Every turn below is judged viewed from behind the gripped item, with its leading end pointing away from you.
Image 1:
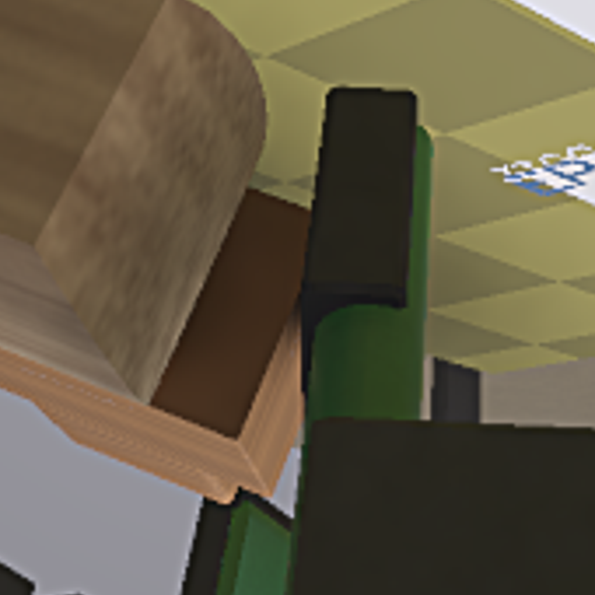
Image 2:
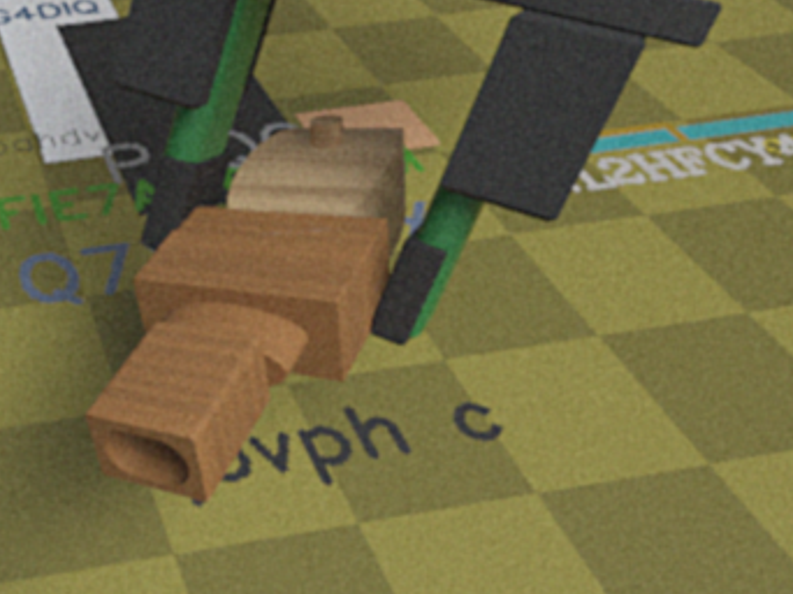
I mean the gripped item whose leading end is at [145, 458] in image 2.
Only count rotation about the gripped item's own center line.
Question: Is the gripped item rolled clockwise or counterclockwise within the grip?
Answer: clockwise
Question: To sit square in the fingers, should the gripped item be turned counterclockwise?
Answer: yes
